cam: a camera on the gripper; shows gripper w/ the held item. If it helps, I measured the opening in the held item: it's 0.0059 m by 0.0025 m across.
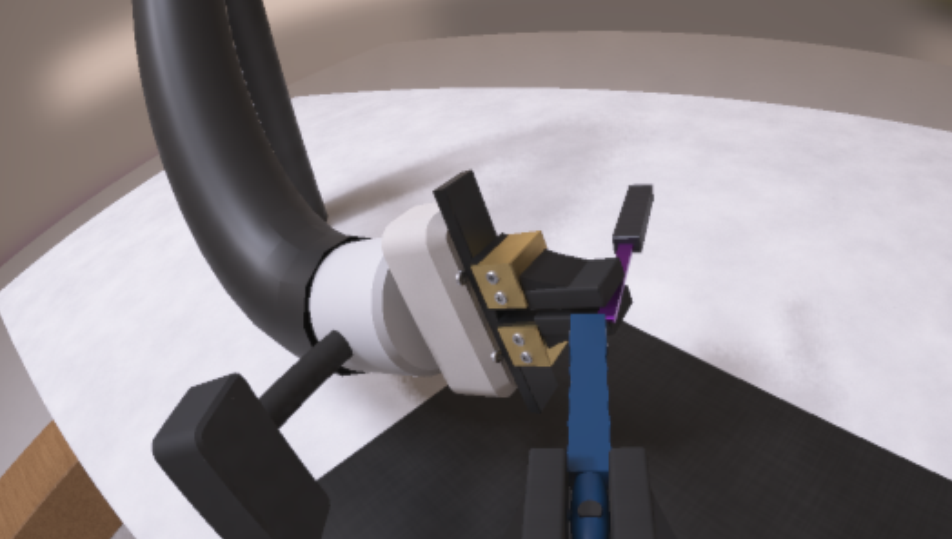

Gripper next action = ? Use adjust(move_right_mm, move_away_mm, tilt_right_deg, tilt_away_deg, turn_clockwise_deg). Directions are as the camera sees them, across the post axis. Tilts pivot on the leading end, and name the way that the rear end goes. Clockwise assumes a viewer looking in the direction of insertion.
adjust(5.0, -2.0, -10, 4, -8)
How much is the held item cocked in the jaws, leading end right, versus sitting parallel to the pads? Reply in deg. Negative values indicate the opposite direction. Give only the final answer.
0
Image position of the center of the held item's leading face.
[588, 323]
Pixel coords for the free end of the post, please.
[605, 320]
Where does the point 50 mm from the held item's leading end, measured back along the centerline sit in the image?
[589, 444]
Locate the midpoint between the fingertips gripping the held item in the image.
[588, 476]
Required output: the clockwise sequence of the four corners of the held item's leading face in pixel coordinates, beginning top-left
[570, 313], [605, 313], [605, 332], [571, 332]
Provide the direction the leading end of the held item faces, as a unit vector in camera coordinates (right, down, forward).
[-0.03, -0.51, 0.86]
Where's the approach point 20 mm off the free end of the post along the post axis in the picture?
[594, 362]
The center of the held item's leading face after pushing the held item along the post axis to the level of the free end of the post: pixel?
[588, 320]
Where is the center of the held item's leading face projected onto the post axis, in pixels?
[605, 323]
